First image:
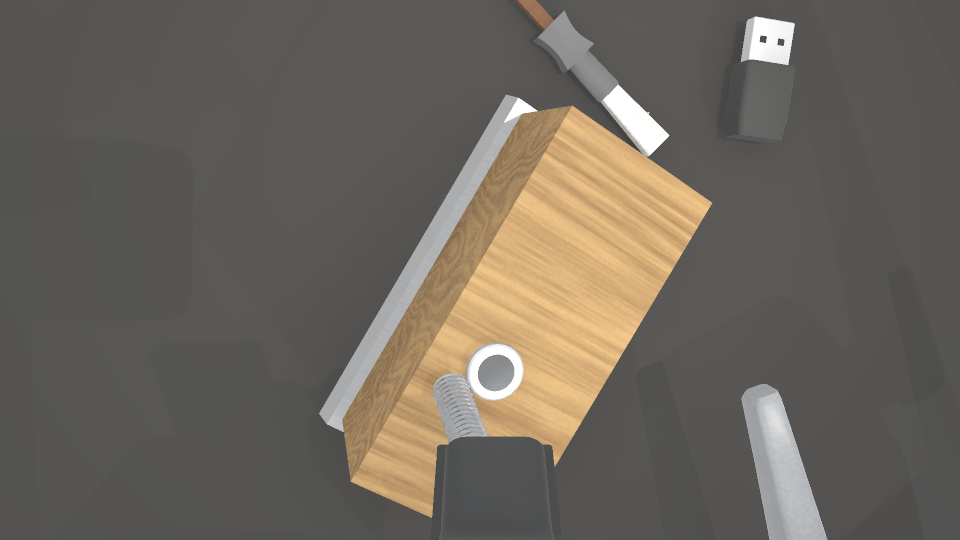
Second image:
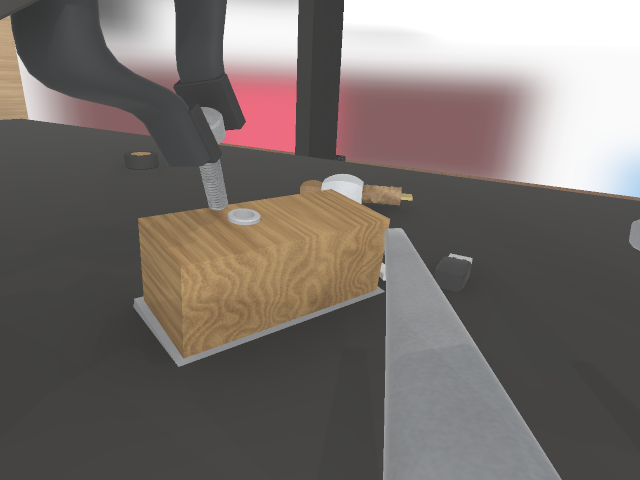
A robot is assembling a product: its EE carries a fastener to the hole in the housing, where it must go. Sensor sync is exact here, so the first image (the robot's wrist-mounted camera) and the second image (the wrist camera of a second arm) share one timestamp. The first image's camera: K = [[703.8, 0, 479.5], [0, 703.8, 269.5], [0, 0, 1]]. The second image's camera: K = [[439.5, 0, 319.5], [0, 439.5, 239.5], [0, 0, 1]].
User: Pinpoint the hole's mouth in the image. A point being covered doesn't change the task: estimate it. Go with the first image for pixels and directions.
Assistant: [496, 373]
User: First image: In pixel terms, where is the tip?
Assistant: [449, 386]
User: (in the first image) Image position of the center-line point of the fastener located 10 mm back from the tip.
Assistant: [461, 418]
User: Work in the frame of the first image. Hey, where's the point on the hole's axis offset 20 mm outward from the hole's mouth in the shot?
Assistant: [523, 404]
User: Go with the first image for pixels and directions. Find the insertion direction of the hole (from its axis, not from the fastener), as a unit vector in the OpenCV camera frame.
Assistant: [-0.24, -0.17, 0.96]
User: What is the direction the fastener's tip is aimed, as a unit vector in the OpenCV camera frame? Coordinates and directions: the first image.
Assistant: [-0.26, -0.53, 0.81]
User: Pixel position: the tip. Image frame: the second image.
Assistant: [218, 204]
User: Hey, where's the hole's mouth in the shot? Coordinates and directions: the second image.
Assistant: [244, 214]
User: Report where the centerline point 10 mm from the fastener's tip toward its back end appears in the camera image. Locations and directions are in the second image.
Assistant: [214, 185]
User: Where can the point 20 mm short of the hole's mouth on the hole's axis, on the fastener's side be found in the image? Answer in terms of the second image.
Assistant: [246, 165]
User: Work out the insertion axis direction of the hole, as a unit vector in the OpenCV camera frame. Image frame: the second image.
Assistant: [-0.11, 0.90, 0.43]
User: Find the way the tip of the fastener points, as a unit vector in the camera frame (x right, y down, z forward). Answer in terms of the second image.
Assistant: [-0.01, 0.68, 0.73]
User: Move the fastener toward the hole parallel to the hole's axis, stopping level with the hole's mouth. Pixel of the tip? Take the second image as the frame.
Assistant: [218, 209]
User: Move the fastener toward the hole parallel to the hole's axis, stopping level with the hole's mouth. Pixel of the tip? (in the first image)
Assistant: [447, 383]
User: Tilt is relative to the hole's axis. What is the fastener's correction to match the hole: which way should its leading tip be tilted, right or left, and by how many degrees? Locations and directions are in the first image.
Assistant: Right, 2.5 degrees
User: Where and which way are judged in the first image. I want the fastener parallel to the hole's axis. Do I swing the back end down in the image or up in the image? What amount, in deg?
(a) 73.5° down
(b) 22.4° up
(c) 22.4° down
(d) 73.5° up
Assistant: b
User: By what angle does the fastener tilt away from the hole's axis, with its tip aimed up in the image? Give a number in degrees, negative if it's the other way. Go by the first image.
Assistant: +22.4
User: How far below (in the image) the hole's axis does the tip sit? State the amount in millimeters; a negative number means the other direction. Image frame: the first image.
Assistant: +1.5
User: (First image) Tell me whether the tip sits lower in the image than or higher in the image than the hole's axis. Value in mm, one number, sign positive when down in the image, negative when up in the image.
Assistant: +1.5
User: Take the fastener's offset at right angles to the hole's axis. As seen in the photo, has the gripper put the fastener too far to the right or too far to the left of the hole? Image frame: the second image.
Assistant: It has put it too far to the left.
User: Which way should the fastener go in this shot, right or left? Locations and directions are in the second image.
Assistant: It should go right.
